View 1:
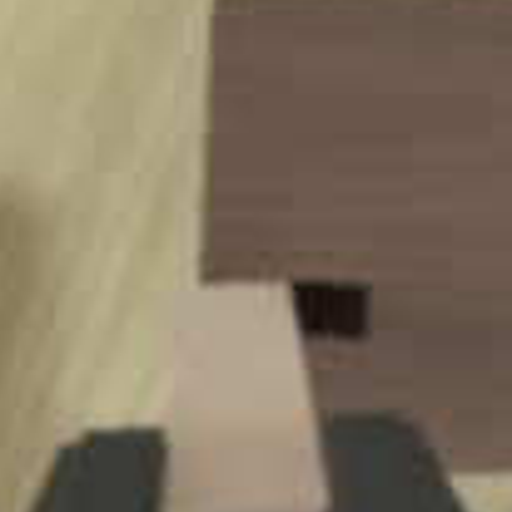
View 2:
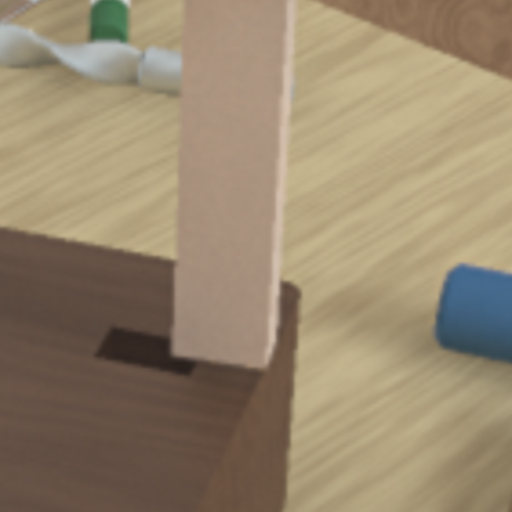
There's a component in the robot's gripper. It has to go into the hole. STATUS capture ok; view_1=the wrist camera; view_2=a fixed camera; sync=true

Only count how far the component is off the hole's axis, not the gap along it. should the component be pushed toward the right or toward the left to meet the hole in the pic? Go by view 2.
toward the left
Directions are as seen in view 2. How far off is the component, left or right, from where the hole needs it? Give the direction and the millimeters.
11.4 mm right
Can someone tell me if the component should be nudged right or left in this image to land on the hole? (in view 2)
It should be nudged left.
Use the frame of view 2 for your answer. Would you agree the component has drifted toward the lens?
Yes
